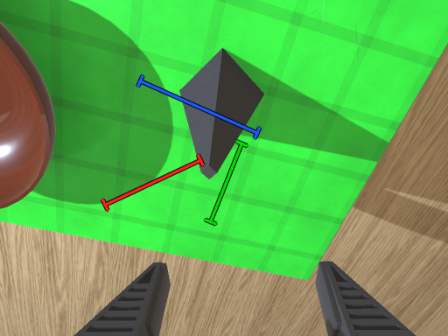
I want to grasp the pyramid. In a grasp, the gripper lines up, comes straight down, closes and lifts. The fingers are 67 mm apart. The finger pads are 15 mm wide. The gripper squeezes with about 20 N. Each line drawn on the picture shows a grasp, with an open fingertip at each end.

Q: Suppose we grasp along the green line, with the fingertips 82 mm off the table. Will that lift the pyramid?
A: No.
